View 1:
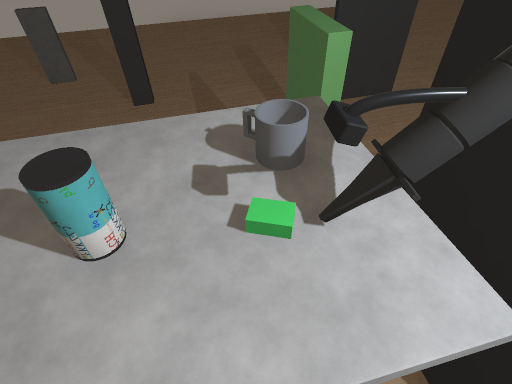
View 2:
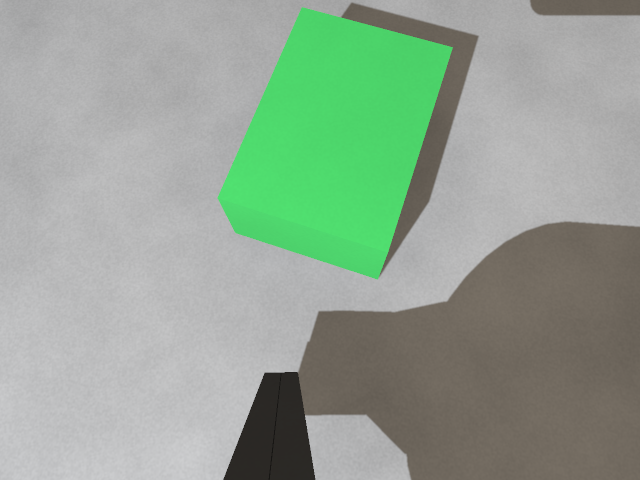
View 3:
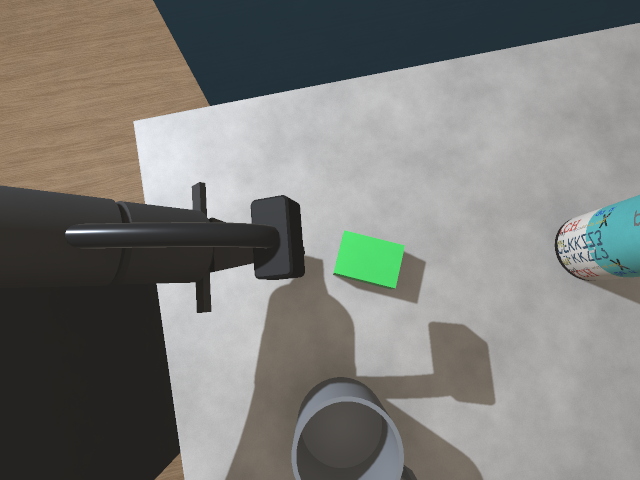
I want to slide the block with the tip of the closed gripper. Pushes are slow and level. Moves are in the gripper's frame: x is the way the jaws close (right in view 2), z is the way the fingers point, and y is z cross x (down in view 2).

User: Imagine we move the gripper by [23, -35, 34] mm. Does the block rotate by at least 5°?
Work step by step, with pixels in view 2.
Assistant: The push goes from [283, 389] to [373, 189].
In view 2, it goes mostly up.
The center of mass is at [339, 143].
The push's line passes right of the center of mass.
Pushing up, right of the center of mass, turns it counterclockwise.
Answer: Yes

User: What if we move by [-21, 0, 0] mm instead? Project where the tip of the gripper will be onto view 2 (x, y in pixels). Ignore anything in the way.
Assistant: [191, 390]

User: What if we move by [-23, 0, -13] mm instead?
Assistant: [165, 436]

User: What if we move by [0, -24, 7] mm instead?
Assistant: [280, 280]
